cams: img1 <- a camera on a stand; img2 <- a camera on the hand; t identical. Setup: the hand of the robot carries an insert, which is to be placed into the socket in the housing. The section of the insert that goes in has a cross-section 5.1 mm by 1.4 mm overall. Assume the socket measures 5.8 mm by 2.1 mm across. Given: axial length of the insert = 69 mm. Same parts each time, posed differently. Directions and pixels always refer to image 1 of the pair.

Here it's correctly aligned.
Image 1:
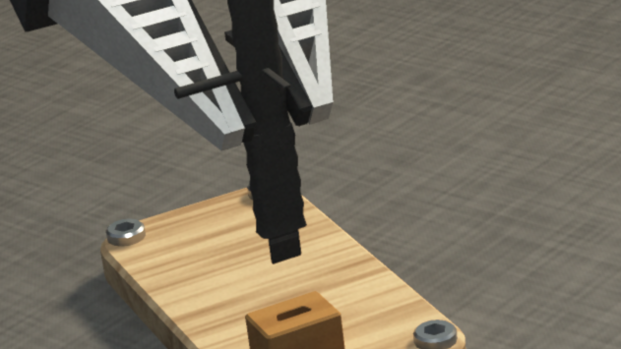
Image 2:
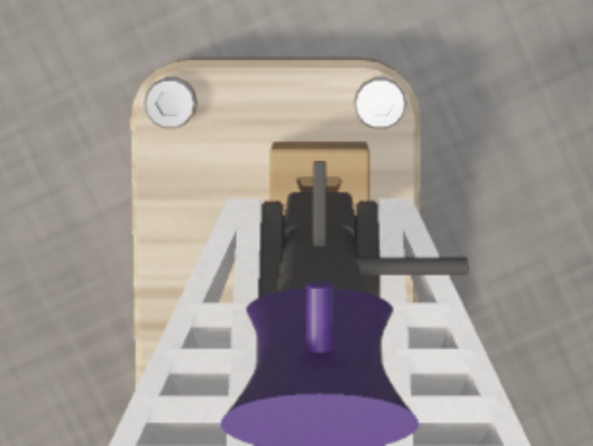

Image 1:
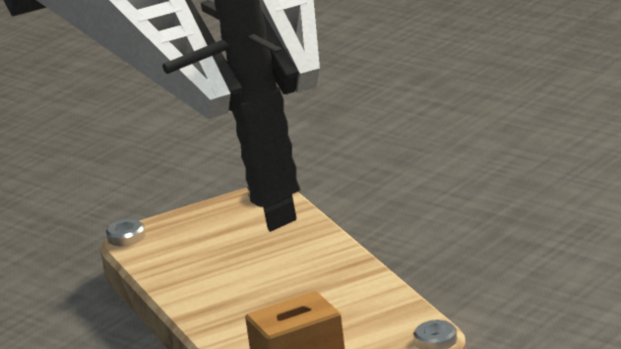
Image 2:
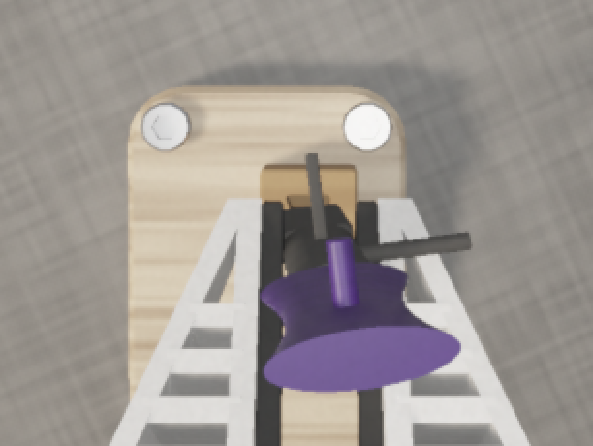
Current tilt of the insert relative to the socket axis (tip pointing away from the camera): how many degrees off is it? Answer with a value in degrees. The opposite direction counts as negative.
1
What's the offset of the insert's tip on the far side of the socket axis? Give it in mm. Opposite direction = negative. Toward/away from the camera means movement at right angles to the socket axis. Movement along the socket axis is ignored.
0.0
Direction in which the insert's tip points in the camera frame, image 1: [0.14, 0.86, 0.49]

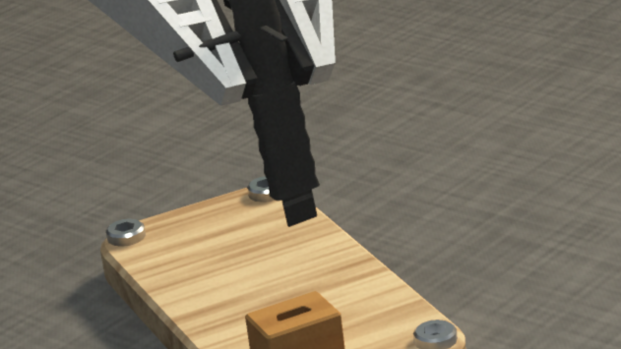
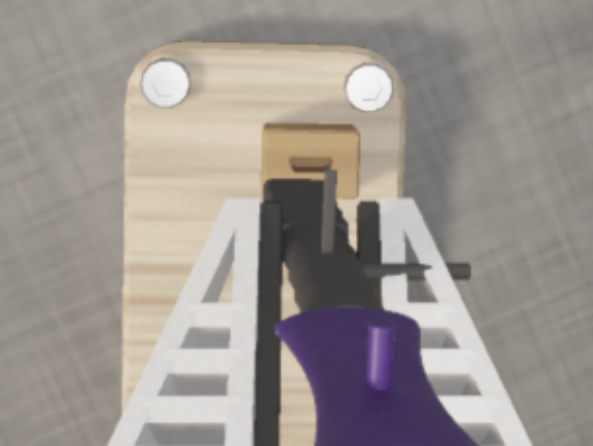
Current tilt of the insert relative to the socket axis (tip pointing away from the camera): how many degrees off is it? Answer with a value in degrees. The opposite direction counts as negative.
-3
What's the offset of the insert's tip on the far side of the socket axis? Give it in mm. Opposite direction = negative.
1.2
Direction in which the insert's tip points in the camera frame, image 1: [0.18, 0.89, 0.43]
